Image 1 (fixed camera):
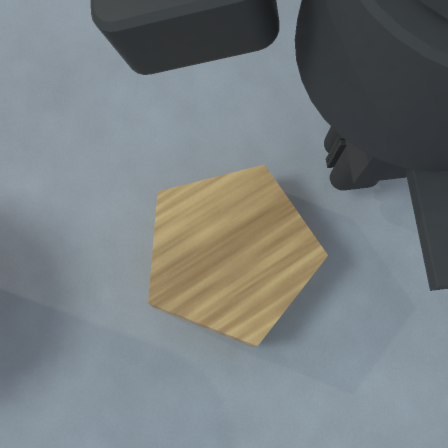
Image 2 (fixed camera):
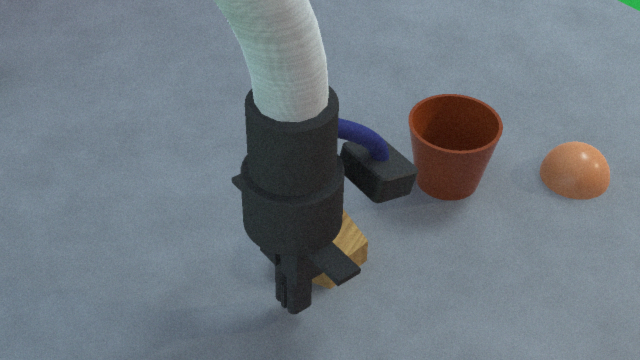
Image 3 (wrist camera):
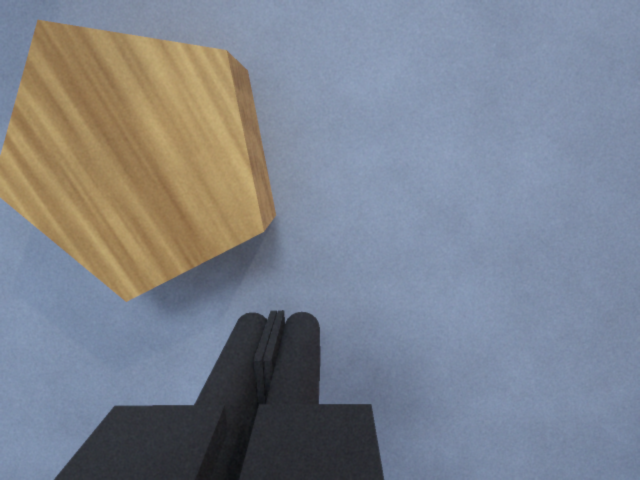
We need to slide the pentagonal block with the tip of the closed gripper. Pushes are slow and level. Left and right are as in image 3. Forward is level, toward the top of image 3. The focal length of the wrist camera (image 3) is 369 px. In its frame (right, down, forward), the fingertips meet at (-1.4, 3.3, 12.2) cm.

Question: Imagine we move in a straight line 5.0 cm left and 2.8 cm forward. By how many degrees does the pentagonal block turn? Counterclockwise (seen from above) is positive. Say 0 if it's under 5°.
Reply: -33

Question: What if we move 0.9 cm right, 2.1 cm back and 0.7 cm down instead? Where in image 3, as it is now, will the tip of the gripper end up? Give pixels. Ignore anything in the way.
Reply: (307, 383)

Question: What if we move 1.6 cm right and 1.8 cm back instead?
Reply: (327, 387)

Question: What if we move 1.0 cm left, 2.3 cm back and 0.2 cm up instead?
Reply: (252, 402)

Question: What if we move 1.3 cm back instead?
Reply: (280, 374)

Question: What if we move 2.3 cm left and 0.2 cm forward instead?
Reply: (209, 334)

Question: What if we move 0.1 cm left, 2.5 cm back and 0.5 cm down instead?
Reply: (279, 396)
